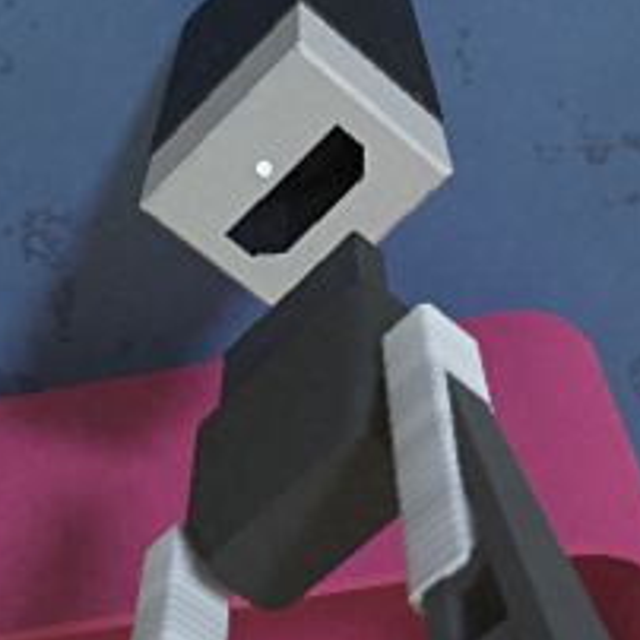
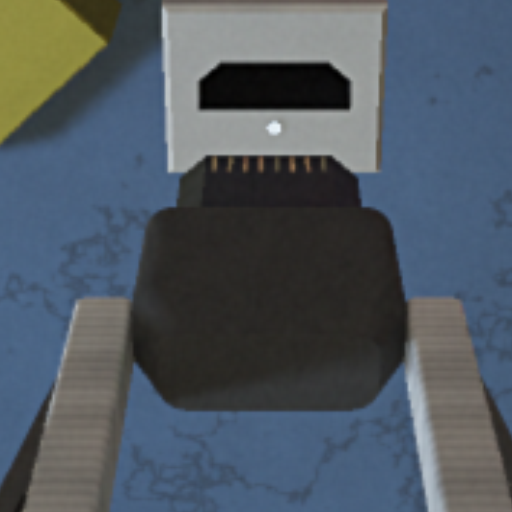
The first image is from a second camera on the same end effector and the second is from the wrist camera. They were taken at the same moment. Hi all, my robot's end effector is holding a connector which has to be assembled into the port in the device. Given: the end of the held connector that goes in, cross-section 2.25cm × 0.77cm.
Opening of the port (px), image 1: [301, 198]
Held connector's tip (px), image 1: [312, 309]
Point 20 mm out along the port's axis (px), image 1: [301, 272]
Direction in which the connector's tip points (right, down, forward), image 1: [0.00, -0.40, 0.92]
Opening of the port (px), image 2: [274, 86]
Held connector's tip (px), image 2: [269, 180]
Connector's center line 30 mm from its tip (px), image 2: [269, 334]
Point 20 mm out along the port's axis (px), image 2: [275, 152]
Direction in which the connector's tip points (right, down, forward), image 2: [0.00, -0.39, 0.92]
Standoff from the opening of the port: 28.6 mm
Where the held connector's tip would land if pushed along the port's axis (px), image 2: [269, 81]
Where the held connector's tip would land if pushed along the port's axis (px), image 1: [310, 197]

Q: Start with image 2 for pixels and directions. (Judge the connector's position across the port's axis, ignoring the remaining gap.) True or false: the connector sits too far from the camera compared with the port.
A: False

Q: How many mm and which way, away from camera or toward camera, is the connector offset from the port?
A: 0.8 mm toward the camera.

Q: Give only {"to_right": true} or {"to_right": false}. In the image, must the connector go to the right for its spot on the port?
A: {"to_right": true}

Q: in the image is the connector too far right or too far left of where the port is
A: too far left

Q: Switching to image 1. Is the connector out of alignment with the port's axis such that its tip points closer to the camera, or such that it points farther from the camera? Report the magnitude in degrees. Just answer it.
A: 0.0 degrees
